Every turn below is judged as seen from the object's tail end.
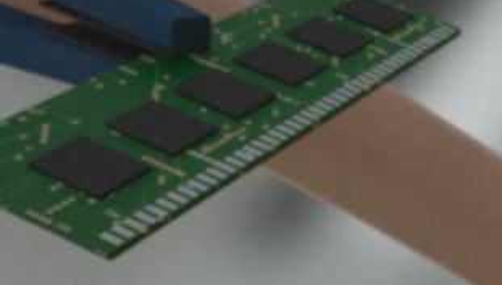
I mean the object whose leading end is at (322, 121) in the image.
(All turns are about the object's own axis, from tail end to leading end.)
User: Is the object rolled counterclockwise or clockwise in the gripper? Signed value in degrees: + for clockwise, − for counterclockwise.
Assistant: 15.6

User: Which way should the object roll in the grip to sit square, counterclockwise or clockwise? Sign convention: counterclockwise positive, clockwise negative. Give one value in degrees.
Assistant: 15.6
